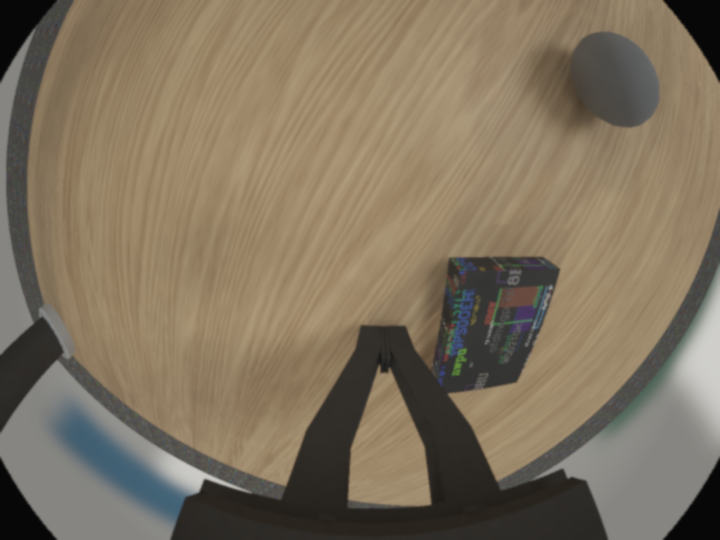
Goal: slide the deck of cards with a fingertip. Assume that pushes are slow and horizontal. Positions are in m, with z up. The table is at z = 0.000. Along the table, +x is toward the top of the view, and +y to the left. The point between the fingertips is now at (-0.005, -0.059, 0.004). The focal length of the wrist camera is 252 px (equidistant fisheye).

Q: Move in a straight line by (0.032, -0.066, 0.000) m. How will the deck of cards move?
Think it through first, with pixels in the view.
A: The push goes from (382, 333) to (509, 279).
In the view, it goes mostly right.
The center of mass is at (491, 331). Projected to the push's height, it's at (489, 327).
The push's line passes above the center of mass.
Pushing right, above the center of mass, turns it clockwise.
Answer: It slides, and turns clockwise by about 45° (seen from above).

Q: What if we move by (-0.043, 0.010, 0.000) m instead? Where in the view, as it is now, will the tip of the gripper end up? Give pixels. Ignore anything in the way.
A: (363, 384)

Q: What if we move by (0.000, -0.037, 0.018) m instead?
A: (458, 353)

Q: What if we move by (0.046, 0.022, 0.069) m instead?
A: (304, 366)

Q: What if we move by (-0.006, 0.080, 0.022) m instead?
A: (230, 360)
